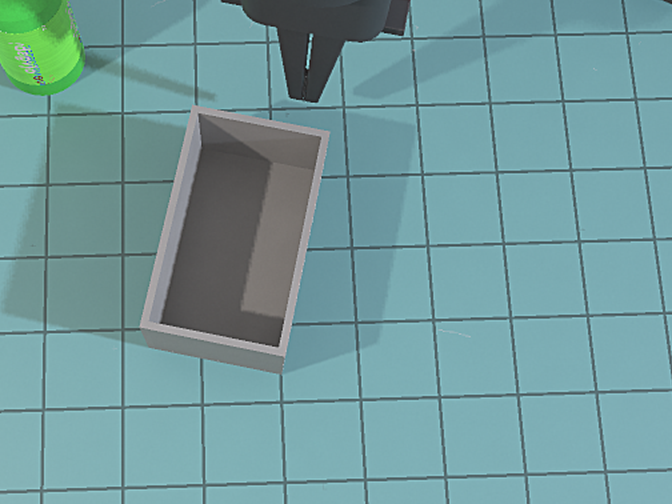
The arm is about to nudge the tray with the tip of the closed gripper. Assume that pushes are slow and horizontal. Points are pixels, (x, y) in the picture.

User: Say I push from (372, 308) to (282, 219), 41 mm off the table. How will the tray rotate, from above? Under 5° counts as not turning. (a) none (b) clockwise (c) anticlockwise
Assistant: c
